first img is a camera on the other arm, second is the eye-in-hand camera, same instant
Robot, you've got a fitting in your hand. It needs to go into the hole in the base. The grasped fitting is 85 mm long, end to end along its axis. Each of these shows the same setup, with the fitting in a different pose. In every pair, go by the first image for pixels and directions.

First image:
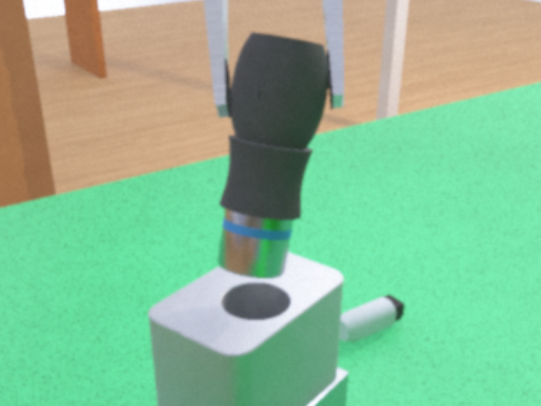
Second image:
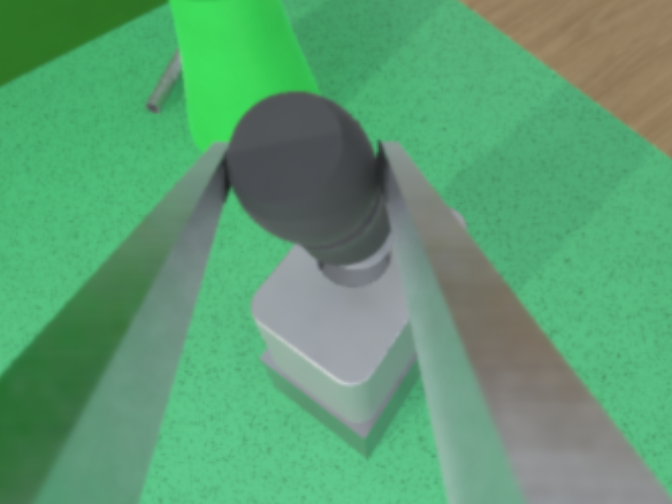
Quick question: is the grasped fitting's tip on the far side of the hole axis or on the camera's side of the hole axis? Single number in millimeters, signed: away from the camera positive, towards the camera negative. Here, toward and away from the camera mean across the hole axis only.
0.2
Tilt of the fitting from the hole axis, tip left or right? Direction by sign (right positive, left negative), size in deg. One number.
-9
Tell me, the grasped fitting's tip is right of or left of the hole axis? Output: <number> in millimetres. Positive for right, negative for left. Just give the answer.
-1.9
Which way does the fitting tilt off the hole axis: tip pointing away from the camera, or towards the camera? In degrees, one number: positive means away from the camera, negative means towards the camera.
-15
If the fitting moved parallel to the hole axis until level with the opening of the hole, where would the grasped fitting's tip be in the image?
[251, 300]
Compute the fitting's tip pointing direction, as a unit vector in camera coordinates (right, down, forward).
[-0.16, 0.95, 0.28]

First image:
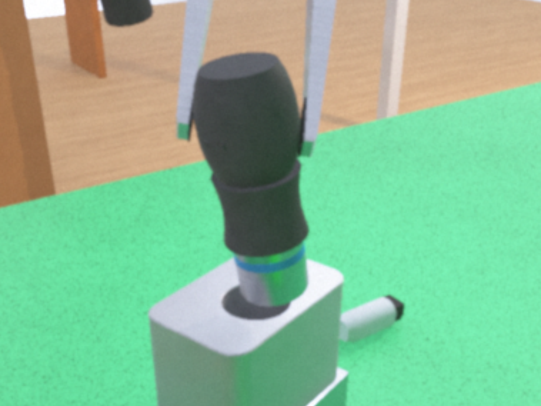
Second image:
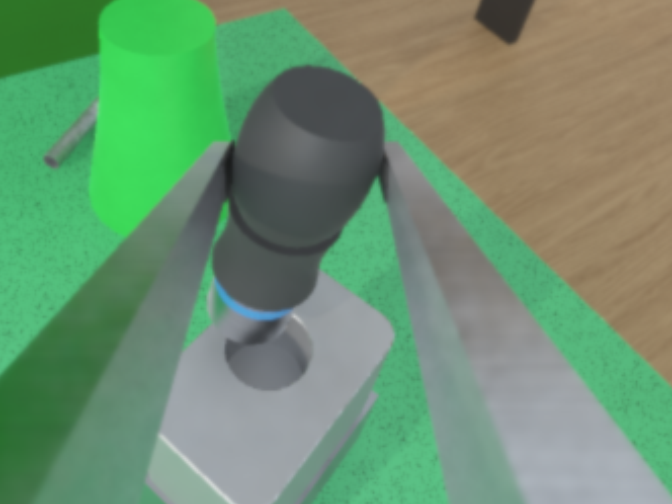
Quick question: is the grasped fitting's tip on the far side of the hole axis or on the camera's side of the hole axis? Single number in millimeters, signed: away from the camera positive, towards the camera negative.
-7.1
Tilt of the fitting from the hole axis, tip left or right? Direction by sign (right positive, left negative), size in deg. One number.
9
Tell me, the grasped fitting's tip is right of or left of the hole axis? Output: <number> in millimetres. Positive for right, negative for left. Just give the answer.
7.5
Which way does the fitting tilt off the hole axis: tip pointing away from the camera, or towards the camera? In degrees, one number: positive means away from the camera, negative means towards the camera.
2
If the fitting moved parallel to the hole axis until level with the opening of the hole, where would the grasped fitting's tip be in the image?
[274, 310]
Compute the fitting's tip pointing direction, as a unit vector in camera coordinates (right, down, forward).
[0.14, 0.82, 0.55]

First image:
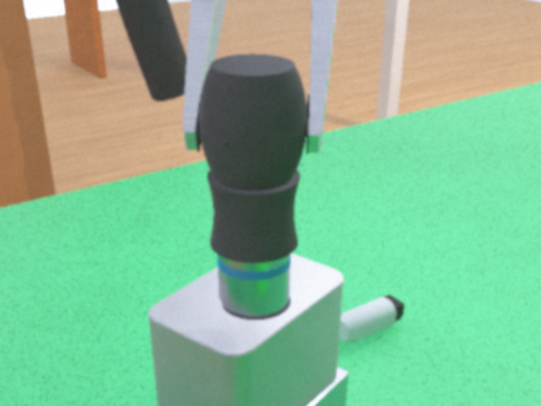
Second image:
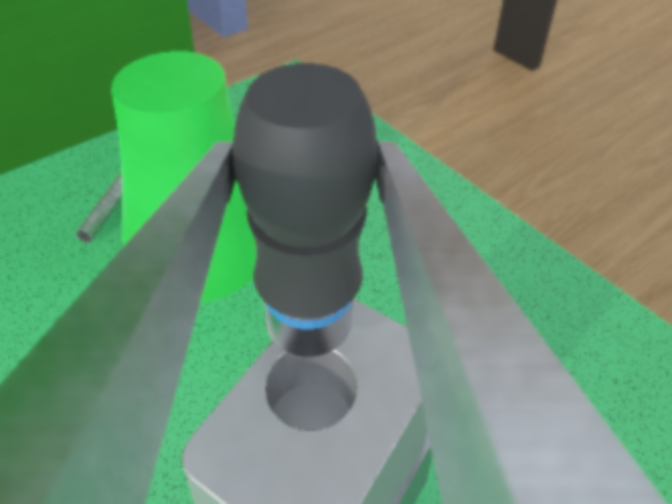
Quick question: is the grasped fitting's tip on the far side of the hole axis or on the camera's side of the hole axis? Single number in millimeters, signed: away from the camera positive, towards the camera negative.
-15.0
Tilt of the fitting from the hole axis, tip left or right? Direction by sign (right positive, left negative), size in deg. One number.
0
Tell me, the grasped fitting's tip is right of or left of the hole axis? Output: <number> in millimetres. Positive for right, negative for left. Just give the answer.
-0.6
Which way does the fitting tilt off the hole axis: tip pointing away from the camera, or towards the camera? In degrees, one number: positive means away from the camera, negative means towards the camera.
0
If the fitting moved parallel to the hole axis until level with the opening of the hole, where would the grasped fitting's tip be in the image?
[254, 321]
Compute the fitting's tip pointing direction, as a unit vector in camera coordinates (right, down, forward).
[-0.01, 0.85, 0.52]

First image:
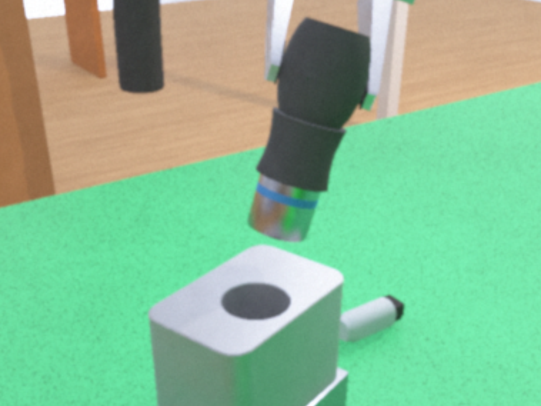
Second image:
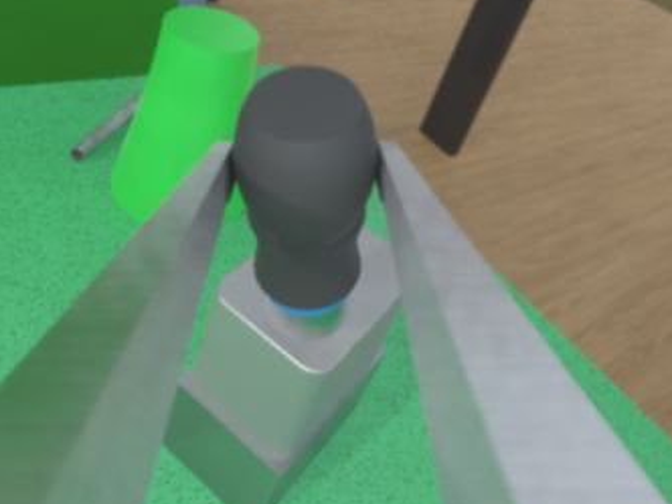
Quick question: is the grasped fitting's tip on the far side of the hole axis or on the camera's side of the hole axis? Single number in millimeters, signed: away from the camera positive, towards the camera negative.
32.9
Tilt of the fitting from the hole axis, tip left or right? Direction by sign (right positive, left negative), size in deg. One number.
-16
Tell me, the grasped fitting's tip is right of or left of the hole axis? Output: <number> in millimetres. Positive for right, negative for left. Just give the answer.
8.2
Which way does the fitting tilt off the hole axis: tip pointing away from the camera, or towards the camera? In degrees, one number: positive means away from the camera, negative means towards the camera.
-11
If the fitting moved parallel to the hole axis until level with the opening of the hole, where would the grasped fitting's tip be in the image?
[275, 259]
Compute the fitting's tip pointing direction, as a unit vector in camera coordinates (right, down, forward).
[-0.28, 0.90, 0.34]

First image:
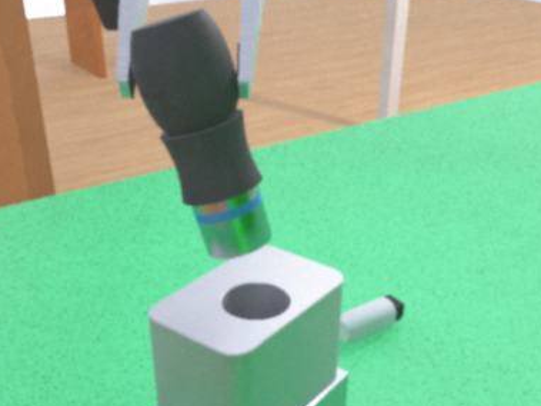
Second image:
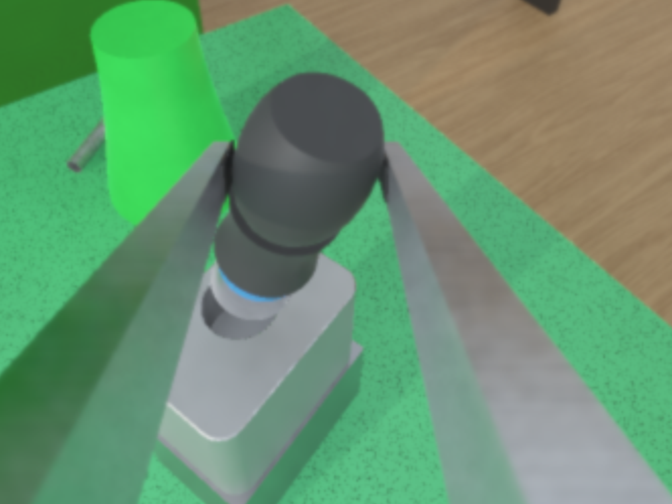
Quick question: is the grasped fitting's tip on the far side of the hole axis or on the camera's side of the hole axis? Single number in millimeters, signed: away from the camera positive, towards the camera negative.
5.9
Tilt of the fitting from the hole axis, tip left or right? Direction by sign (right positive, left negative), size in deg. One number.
16
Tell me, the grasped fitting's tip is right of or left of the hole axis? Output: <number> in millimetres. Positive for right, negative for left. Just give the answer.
-5.8
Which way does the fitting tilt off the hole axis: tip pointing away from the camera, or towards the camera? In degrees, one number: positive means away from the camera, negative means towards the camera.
-7
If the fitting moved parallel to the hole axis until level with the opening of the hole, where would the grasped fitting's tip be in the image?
[241, 292]
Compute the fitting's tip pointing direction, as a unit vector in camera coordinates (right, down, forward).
[0.27, 0.87, 0.41]

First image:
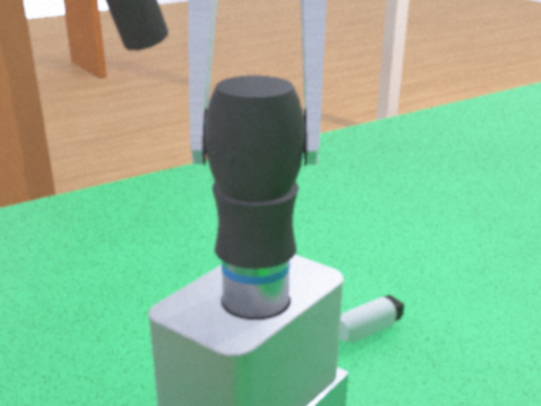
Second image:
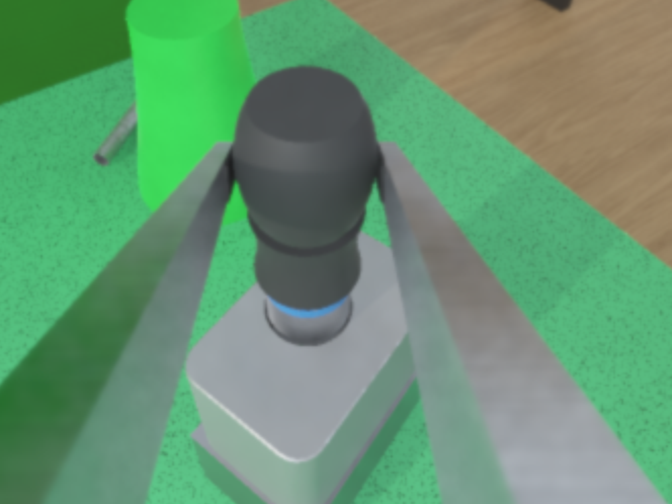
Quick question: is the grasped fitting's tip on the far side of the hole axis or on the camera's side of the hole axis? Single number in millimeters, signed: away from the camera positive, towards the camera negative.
0.0
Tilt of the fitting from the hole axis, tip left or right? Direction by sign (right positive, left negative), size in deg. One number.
0
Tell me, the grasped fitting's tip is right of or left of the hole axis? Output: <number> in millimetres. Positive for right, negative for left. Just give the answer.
0.0
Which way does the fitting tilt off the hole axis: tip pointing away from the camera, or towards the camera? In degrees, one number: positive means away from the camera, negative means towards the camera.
0
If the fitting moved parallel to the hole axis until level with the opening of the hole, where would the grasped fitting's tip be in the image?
[255, 300]
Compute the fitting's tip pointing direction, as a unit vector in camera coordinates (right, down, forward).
[-0.01, 0.85, 0.52]
